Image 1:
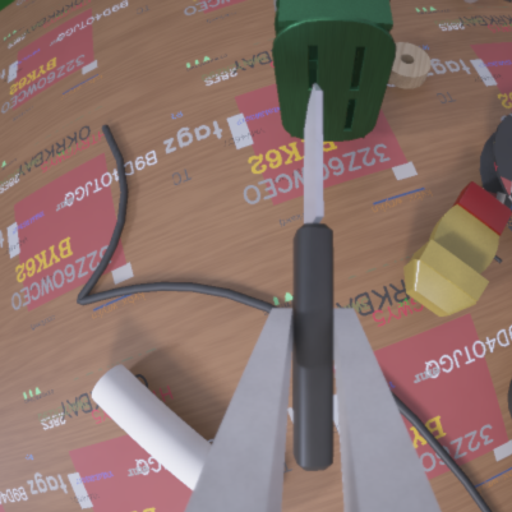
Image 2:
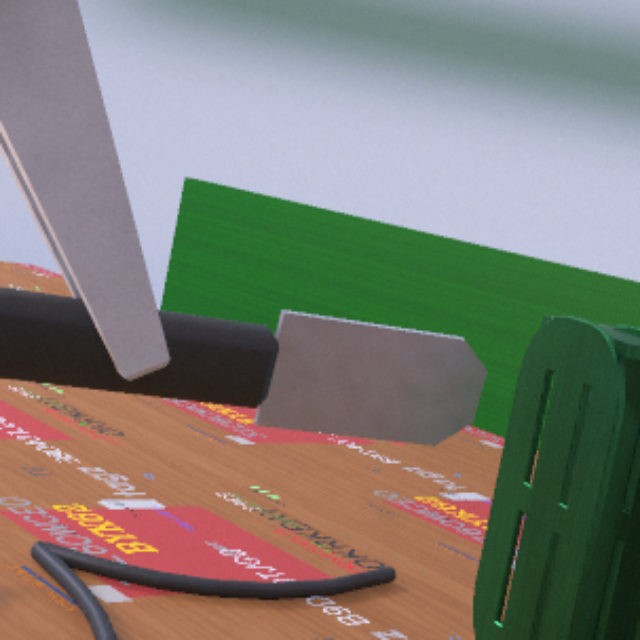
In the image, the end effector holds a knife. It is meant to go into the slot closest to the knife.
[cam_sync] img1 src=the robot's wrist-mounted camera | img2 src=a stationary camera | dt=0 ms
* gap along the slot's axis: 17.0 mm
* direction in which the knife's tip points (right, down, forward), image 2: [0.90, 0.15, 0.42]
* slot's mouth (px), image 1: (313, 69)
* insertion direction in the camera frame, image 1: [0.00, -1.00, 0.08]
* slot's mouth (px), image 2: (538, 427)
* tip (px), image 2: (479, 395)
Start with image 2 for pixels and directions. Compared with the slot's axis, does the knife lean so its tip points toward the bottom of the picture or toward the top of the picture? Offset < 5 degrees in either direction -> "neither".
neither
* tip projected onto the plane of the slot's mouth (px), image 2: (543, 404)
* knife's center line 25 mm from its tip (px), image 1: (312, 154)
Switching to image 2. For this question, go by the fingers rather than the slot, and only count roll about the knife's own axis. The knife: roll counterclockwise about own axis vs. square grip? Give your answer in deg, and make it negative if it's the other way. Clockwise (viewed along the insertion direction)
-8.9
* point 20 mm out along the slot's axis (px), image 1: (313, 109)
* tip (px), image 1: (312, 94)
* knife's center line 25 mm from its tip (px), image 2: (379, 382)
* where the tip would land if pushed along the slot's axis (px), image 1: (312, 60)
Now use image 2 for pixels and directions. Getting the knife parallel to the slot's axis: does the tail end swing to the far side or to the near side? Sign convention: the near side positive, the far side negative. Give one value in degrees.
0.0
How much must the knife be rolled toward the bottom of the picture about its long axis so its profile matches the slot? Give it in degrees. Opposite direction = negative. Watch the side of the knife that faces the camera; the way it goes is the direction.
-8.9
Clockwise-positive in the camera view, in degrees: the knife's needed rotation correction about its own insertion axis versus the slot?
-8.9°
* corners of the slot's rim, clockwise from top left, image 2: (547, 369), (554, 372), (530, 485), (523, 481)
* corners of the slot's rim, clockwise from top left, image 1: (308, 46), (317, 46), (317, 89), (309, 89)
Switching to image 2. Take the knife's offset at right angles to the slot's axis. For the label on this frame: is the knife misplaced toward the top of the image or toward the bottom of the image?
Top
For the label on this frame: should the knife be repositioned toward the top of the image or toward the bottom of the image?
Bottom
